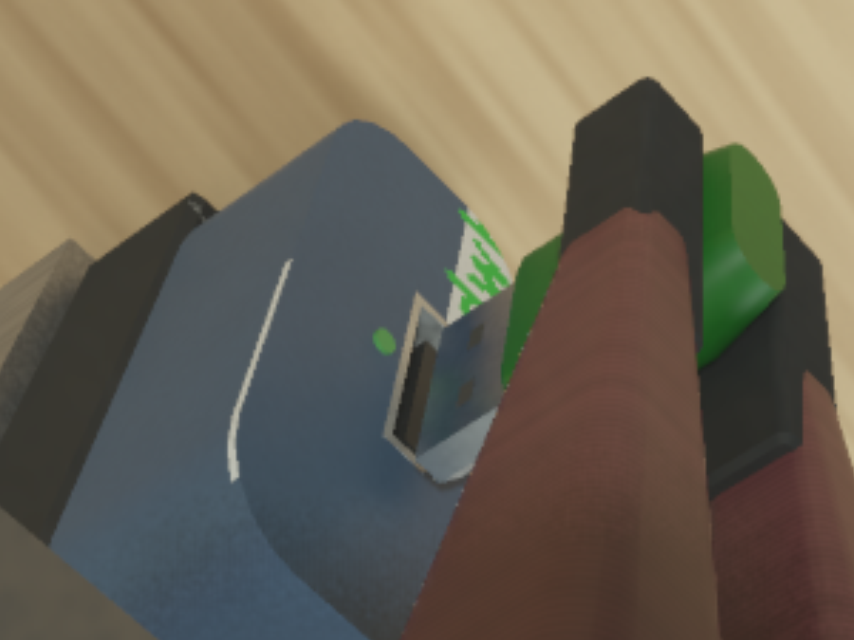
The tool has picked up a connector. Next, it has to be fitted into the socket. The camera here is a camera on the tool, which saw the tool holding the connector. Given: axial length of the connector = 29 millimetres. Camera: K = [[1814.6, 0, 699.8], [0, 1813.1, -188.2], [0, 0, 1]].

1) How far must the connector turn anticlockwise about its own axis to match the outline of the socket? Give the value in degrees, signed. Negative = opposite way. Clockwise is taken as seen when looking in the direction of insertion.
0.0
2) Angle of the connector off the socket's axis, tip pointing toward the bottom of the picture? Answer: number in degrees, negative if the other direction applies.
-0.3
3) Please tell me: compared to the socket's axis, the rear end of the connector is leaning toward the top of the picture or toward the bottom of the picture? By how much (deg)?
0.3° down
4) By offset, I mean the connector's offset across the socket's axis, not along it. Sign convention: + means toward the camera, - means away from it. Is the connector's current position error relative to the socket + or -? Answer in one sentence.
The error is +.
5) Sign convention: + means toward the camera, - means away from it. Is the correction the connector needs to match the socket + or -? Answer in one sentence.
The correction is -.
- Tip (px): [446, 411]
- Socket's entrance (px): [429, 388]
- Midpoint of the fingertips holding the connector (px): [700, 195]
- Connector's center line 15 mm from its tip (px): [605, 310]
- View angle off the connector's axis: 59.5°
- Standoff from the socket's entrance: 2.2 mm
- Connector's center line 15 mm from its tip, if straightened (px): [605, 309]
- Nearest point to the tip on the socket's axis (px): [452, 373]
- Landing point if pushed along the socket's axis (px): [424, 426]
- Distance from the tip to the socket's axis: 4.0 mm
